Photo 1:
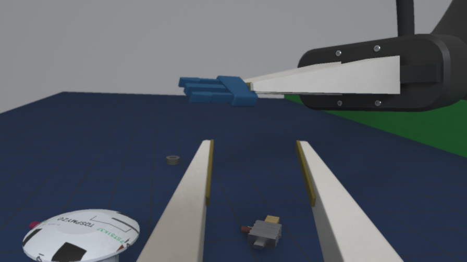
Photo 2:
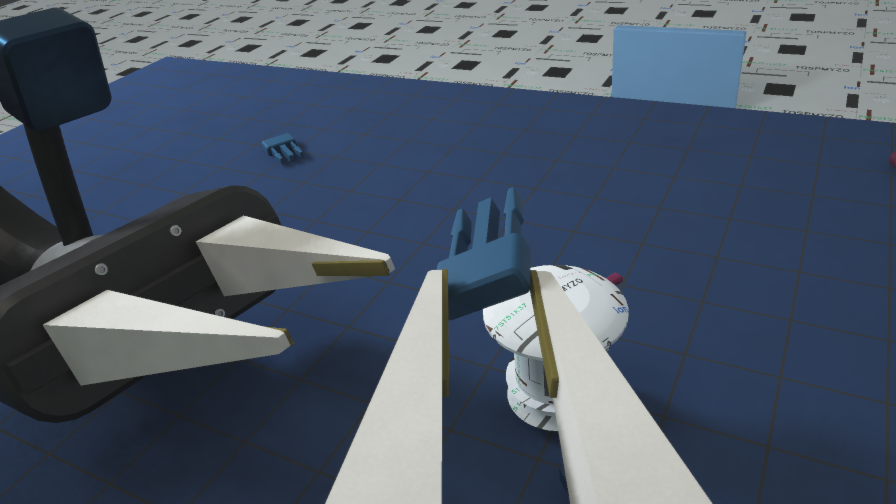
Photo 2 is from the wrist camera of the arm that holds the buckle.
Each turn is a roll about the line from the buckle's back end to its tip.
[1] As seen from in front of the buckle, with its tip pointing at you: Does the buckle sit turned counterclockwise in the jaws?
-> No
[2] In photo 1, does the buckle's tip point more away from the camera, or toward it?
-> Toward
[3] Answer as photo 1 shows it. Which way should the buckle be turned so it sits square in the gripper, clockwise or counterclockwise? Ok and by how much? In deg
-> Counterclockwise, 30.9°
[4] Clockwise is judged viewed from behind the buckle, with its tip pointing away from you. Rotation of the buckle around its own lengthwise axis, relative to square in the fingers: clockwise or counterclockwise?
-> Counterclockwise
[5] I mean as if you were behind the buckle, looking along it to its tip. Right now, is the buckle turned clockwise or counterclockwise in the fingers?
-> Counterclockwise
